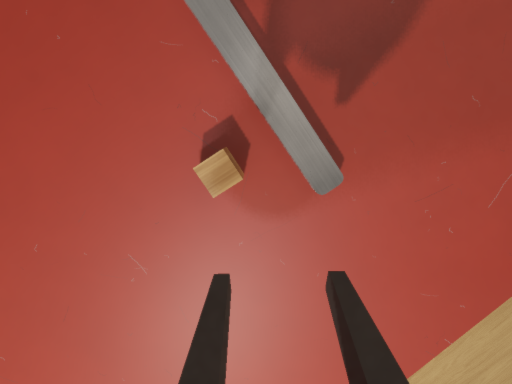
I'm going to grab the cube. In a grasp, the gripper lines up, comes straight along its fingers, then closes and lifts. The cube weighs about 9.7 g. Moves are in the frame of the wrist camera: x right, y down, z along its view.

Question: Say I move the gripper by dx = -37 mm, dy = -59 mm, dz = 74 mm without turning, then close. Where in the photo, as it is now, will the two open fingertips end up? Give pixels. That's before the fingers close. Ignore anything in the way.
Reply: [190, 167] and [250, 166]

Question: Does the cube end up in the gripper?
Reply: Yes.

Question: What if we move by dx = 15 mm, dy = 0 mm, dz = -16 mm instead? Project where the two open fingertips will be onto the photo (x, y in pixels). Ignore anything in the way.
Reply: [262, 293] and [372, 291]

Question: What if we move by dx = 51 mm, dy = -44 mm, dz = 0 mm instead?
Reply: [340, 186] and [436, 184]

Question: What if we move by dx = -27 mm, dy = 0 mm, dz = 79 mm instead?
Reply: [204, 247] and [264, 245]

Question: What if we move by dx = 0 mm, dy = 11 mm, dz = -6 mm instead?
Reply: [229, 311] and [330, 308]
